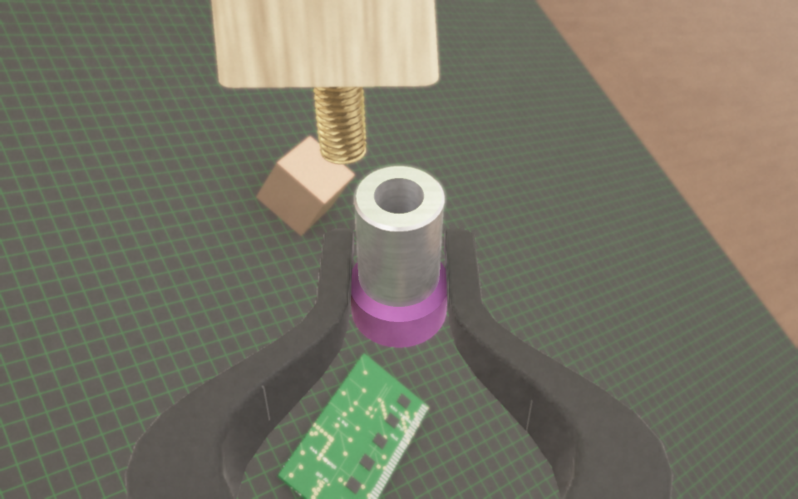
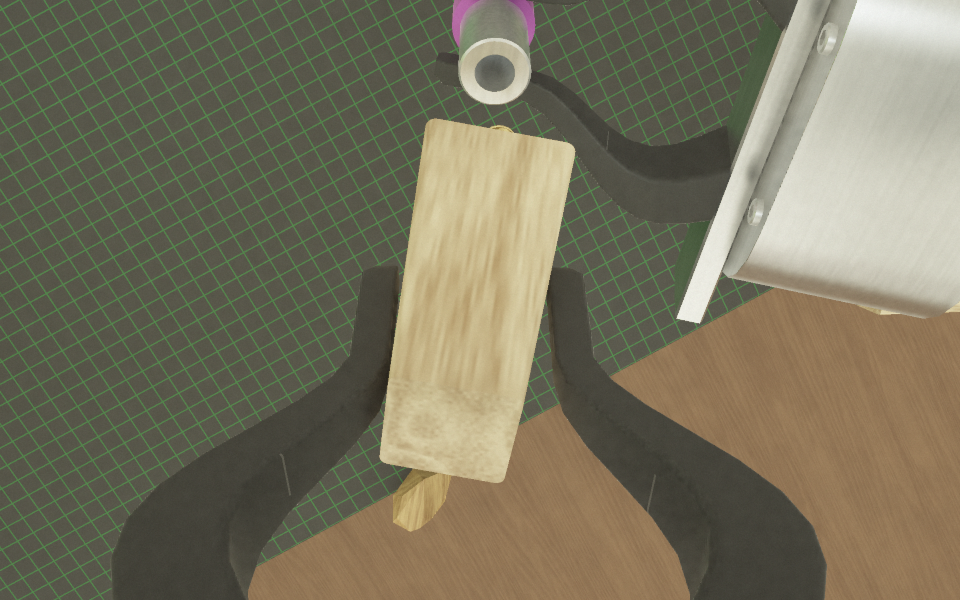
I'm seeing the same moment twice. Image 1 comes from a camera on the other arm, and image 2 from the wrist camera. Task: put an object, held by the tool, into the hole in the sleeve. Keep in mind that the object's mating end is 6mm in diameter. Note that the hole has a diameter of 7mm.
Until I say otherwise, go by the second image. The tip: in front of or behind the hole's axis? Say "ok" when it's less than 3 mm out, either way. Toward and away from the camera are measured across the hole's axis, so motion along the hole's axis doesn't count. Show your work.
The second image: tip at (499, 139), hole at (494, 73)
The first image: tip at (343, 151), hole at (398, 195)
Let g be the gap along the axis, d the offset away from the second image's camera, and s the offset to the right in the second image
s ≈ 0.6 mm
In the second image it looks 10.9 mm out along the axis: 0.45 g + 0.89 d = 10.9
In the first image it looks 5.5 mm out along the axis: 0.71 g - 0.13 d - 0.7 s = 5.5
Solving: g = 9.7 mm, d = 7.4 mm
Answer: Behind
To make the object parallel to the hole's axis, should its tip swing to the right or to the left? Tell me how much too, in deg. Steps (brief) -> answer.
Tip at (499, 139)
50 mm back along its center line: (464, 340)
If it were straight, that would be at (506, 343)
The difference has a component of 41.2 px to the left
At about 7.82 px/mm, that's 41.2 / 7.82 = 5.3 mm
Its rear end leans asin(5.3 / 50) = 6° that way, so its tip points to the right
Answer: Left, 6°
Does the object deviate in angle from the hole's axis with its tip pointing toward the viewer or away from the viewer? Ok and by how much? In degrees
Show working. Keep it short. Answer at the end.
If it were straight, the object would be seen about 31° from end-on
It's seen about 31° from end-on
Its rear end leans 31 - 31 = 0°
Answer: 0°
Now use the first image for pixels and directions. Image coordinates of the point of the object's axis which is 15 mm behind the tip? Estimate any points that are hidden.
(335, 43)
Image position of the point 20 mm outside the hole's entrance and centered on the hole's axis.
(398, 75)
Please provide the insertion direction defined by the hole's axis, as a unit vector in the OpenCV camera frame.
[0.00, 0.65, 0.76]
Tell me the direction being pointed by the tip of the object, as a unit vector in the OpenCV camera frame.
[0.01, 0.73, 0.68]
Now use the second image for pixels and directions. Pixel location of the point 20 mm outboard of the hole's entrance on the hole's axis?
(496, 133)
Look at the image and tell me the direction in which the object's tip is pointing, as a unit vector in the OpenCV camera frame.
[0.11, -0.64, 0.76]
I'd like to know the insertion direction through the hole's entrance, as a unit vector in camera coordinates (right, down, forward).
[0.00, -0.65, 0.76]
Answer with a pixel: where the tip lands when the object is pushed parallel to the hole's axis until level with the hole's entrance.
(499, 111)
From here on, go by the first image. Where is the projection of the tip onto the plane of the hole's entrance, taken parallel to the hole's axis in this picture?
(347, 205)
